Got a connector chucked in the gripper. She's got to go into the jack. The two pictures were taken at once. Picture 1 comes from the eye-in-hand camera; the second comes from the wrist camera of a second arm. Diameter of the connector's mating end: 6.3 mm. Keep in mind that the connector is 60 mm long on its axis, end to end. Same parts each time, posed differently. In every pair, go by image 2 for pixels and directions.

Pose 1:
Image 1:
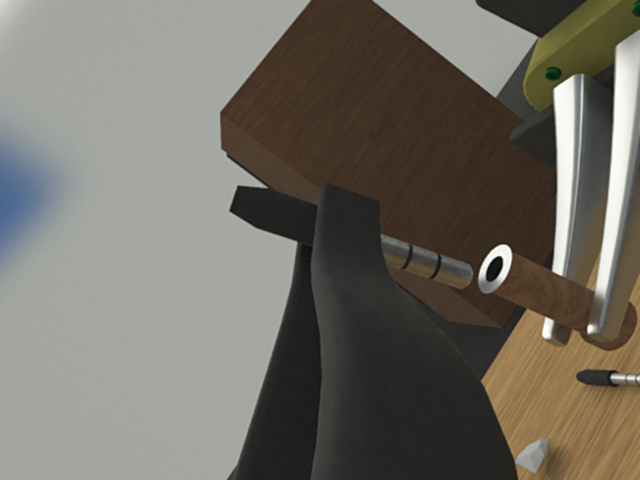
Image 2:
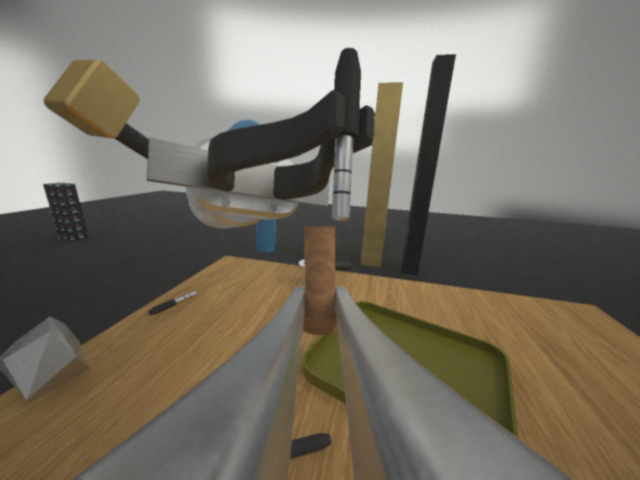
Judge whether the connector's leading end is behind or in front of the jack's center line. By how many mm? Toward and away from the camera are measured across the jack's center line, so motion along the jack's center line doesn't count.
behind, 2 mm
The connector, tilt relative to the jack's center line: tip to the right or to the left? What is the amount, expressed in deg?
left, 3.3°
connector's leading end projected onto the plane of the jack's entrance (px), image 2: (340, 226)

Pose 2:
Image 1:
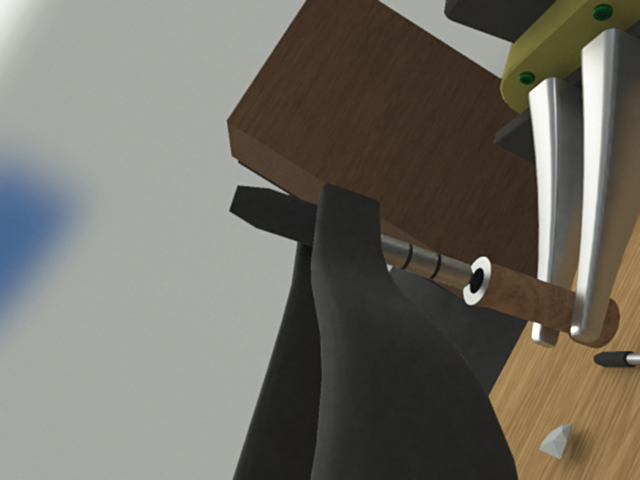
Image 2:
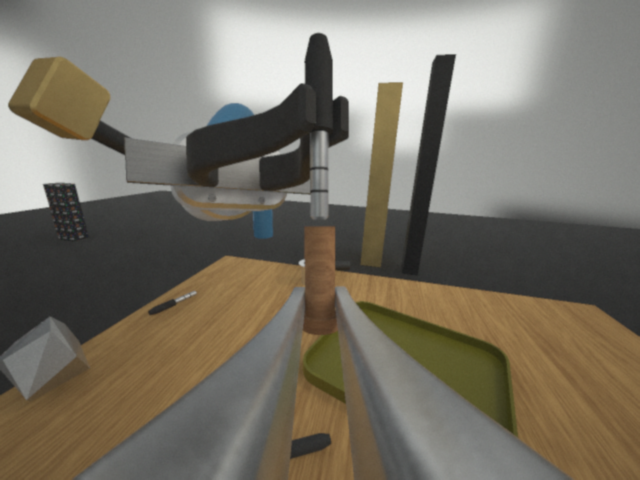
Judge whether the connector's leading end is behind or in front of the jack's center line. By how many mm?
0 mm
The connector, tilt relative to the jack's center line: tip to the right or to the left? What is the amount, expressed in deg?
0.0°
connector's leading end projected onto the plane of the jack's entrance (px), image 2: (319, 226)

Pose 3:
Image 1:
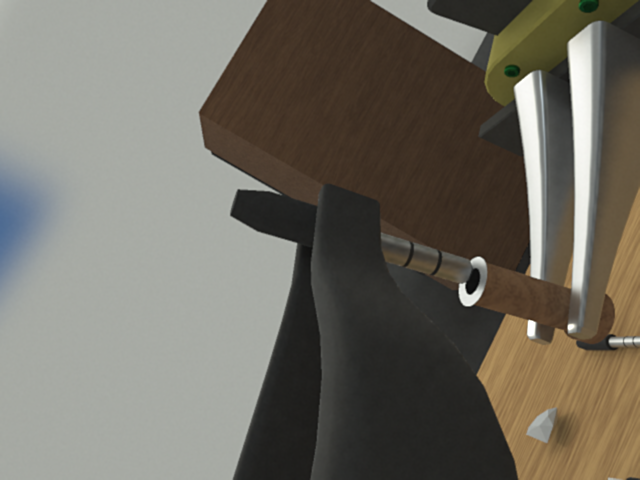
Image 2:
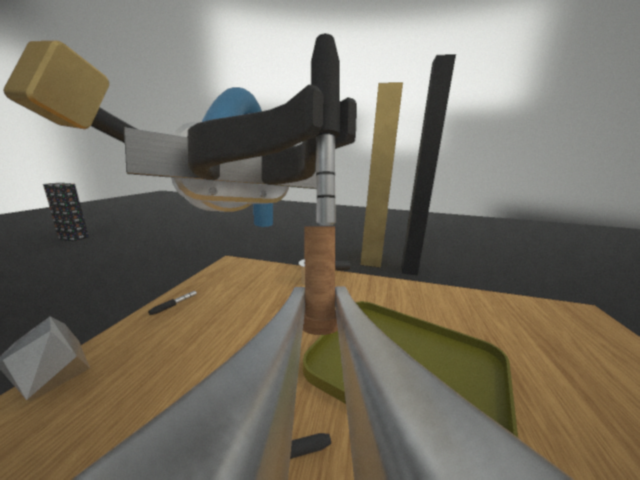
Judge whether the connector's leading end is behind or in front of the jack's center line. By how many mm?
in front, 3 mm
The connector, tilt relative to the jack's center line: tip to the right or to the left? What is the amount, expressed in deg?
0.0°
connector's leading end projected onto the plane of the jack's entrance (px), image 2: (325, 226)
